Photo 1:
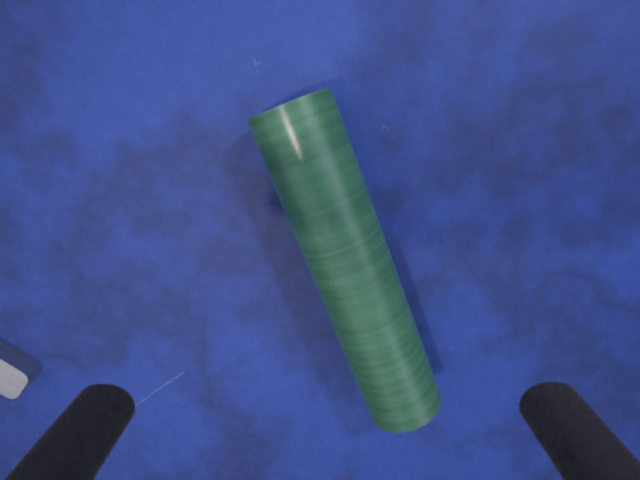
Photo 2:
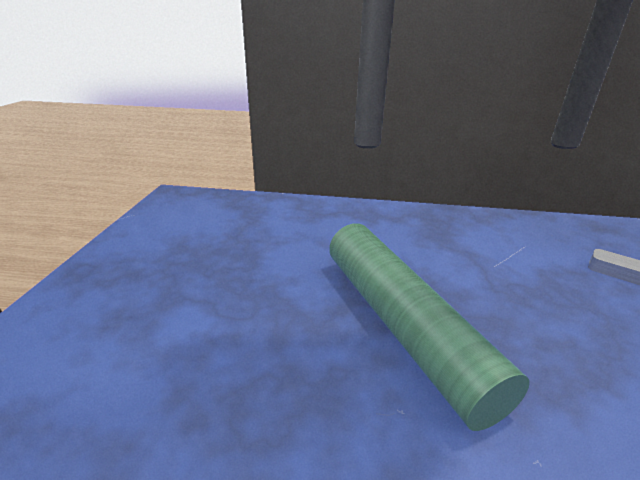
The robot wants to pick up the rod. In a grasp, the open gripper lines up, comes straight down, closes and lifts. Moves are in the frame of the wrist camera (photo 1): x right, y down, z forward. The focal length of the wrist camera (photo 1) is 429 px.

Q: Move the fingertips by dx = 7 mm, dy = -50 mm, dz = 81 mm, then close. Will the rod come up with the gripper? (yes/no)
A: yes

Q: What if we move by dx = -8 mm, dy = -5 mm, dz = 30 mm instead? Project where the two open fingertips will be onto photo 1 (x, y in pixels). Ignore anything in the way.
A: (155, 335) and (430, 334)

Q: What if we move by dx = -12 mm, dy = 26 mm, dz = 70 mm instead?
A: (186, 400) and (389, 400)

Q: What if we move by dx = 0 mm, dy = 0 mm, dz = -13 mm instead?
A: (104, 430) and (553, 429)

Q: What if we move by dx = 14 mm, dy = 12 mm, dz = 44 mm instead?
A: (251, 383) and (495, 382)

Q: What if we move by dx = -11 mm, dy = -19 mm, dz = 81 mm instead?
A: (199, 270) and (387, 269)

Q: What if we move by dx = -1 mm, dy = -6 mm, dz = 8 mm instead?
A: (152, 358) and (495, 356)
